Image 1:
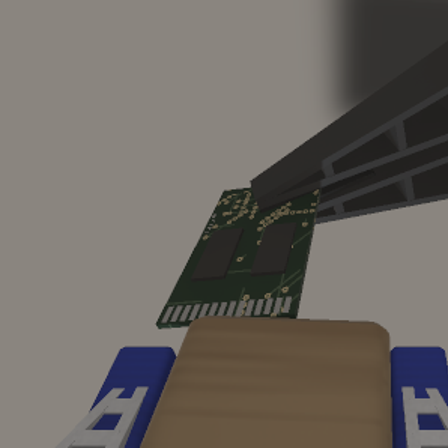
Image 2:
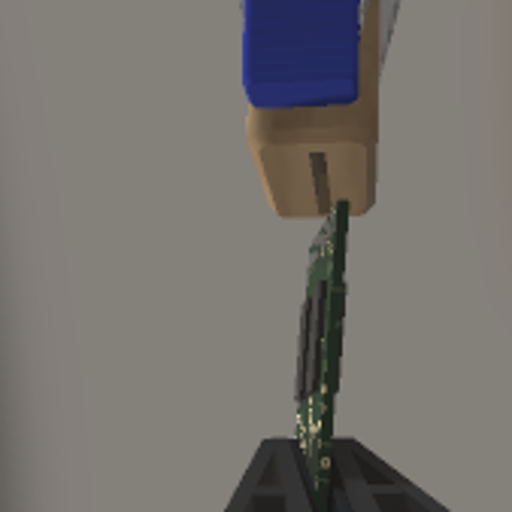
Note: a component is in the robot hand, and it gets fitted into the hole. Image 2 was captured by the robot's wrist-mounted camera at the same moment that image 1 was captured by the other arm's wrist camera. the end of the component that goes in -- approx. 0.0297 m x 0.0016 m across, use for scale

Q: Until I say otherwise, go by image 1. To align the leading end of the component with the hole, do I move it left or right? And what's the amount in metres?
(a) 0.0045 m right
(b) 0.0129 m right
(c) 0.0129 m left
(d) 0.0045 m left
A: b
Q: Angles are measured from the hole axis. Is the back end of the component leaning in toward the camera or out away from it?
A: away
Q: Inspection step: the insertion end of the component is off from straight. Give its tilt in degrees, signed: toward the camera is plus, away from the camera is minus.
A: 3°
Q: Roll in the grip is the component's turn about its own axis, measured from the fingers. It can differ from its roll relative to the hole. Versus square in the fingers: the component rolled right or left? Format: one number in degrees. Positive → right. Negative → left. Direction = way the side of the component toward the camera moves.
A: 0
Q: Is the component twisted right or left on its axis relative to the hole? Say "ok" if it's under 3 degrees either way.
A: left
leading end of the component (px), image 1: (224, 322)
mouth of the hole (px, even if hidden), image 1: (288, 335)
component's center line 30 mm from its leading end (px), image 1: (262, 217)
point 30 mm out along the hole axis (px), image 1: (310, 221)
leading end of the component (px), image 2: (328, 225)
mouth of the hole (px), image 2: (321, 186)
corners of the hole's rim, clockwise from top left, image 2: (308, 152), (325, 152), (332, 213), (318, 214)
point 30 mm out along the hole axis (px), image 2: (317, 413)
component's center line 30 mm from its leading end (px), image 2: (312, 433)
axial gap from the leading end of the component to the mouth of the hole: 0.0021 m
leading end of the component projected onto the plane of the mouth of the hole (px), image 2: (328, 211)
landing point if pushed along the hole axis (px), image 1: (221, 332)
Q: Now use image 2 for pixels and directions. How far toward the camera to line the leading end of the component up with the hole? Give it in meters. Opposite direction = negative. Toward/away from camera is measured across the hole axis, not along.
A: +0.0132
